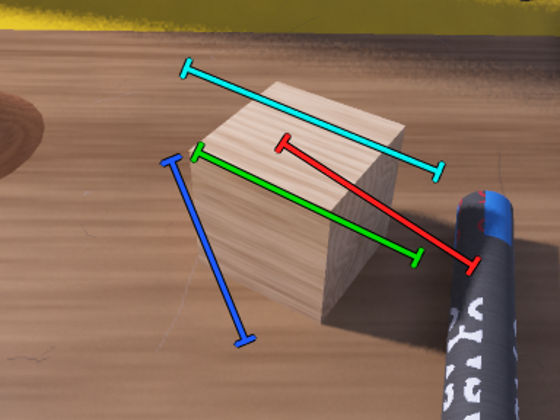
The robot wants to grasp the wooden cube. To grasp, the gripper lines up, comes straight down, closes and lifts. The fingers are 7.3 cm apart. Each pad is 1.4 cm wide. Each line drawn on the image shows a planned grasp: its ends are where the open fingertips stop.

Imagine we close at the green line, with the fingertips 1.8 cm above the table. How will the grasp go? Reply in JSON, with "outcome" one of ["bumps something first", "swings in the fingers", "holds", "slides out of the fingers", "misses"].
{"outcome": "holds"}
